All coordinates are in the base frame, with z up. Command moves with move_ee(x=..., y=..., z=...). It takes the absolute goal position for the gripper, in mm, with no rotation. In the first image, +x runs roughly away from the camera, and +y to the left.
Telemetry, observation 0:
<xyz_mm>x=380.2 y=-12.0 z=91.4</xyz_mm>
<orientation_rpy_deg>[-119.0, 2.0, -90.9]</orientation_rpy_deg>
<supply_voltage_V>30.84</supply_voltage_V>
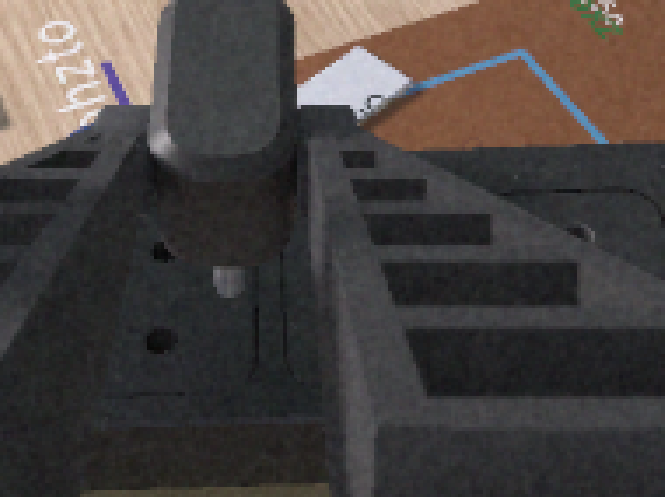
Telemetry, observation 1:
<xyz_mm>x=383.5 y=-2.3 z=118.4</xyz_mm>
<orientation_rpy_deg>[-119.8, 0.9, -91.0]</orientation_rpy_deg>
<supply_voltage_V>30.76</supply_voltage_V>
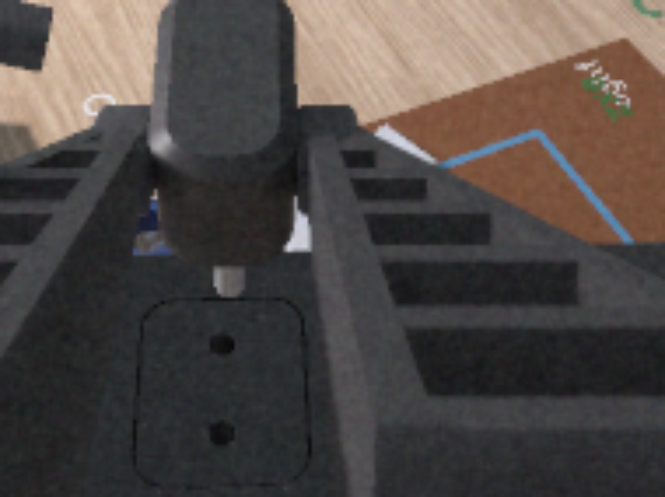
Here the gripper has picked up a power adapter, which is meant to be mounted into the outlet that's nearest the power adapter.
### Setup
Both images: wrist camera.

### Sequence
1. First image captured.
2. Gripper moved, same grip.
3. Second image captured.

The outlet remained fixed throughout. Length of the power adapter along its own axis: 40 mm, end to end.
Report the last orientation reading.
[-119.8, 0.9, -91.0]
